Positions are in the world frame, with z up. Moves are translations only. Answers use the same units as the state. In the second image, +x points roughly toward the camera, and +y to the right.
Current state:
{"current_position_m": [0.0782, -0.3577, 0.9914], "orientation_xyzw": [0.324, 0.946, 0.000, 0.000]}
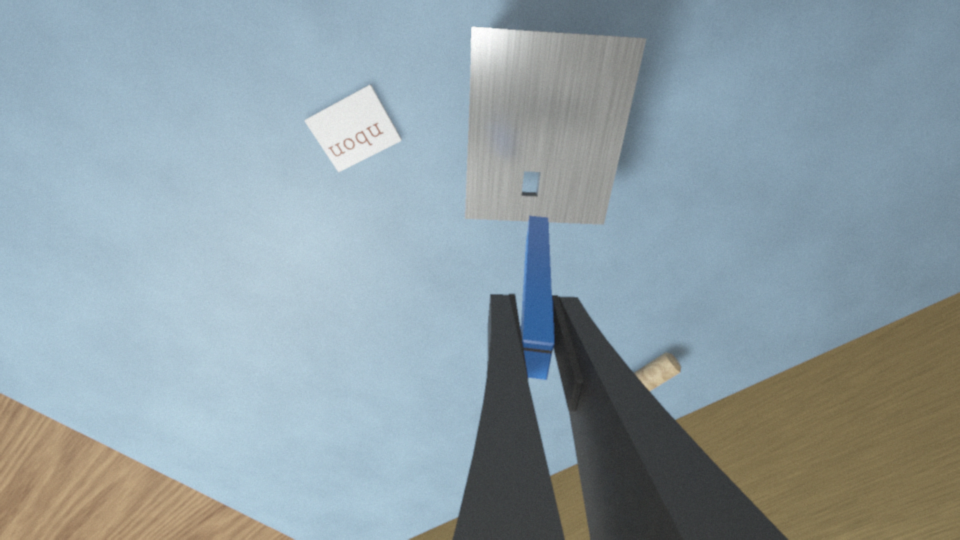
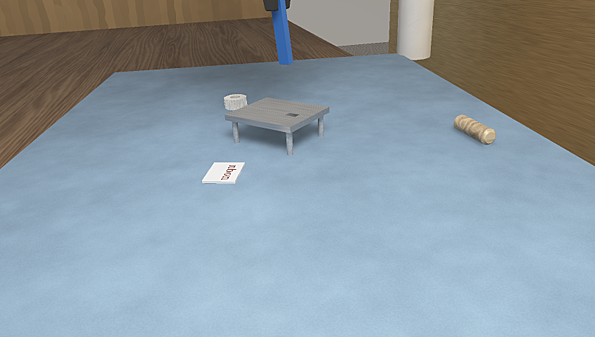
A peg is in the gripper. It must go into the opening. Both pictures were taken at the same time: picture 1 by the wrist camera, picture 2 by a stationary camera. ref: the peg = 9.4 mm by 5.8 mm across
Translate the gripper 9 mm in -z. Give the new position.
[0.0782, -0.3577, 0.9824]
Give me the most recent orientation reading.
[0.324, 0.946, 0.000, 0.000]
